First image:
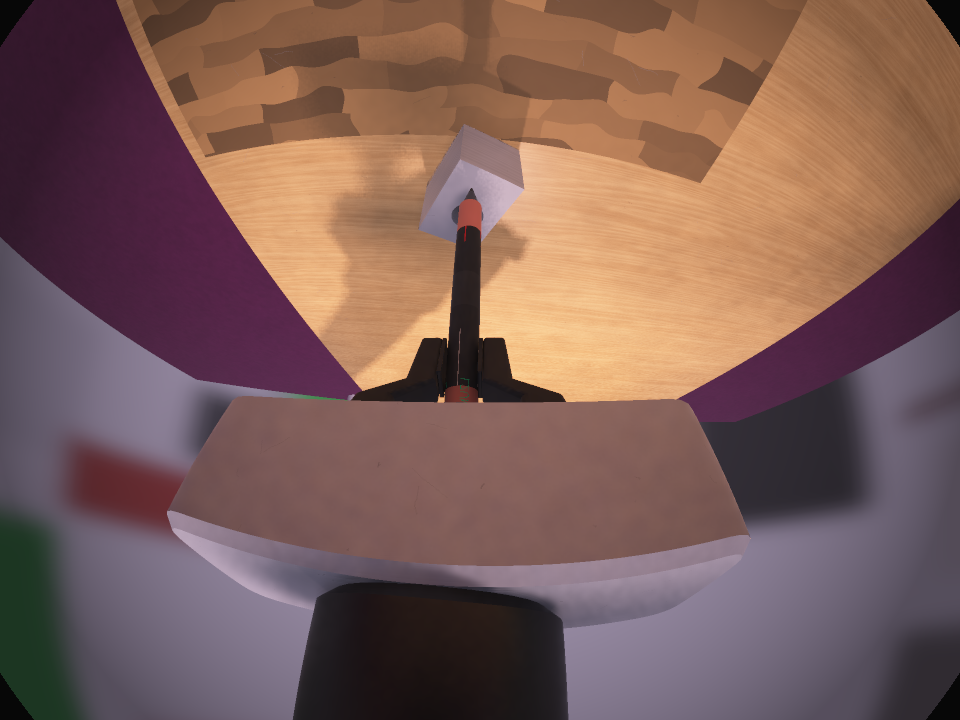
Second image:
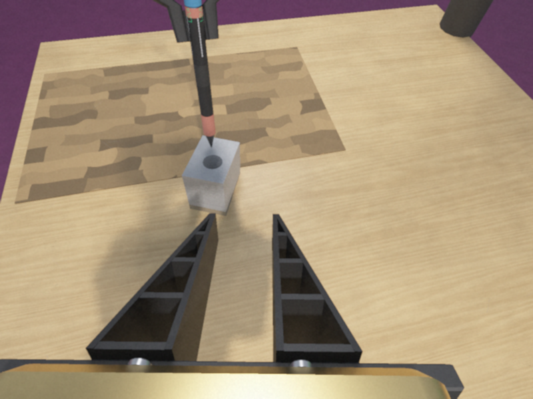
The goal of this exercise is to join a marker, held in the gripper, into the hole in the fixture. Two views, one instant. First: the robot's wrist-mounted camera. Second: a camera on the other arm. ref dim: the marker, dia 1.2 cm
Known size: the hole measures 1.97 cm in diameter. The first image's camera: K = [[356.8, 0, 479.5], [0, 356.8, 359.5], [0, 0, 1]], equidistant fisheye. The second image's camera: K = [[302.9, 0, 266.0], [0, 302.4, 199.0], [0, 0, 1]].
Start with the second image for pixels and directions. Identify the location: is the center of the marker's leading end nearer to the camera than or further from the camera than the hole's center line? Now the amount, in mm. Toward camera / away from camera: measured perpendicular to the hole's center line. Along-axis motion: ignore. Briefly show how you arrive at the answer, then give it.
The second image: leading end at [211, 147], hole at [212, 161]
The first image: leading end at [471, 188], hole at [467, 216]
Let g be the gap along the axis, d the offset away from the second image's camera, and s the offset to the right in the second image
s ≈ 0.7 mm
In the second image it looks 15.3 mm out along the axis: 0.7 g + 0.71 d = 15.3
In the first image it looks -16.2 mm out along the axis: 0.64 g - 0.76 d + 0.03 s = -16.2
Solving: g = 0.1 mm, d = 21.4 mm
=> 21.4 mm further
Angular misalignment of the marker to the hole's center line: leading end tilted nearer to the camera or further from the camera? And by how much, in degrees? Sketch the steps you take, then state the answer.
If it were straight, the marker would be seen about 47° from end-on
It's seen about 50° from end-on
Its rear end leans 50 - 47 = 3° further from the camera, so its leading end points nearer to the camera
=> 3° nearer
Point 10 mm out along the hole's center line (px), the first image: [466, 226]
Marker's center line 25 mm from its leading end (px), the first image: [470, 214]
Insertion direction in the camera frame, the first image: [0.01, -0.89, 0.45]
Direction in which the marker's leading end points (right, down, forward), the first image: [0.01, -0.87, 0.49]
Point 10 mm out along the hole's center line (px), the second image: [211, 154]
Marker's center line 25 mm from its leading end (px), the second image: [208, 127]
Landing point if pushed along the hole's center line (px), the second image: [211, 147]
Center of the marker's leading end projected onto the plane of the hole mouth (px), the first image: [471, 188]
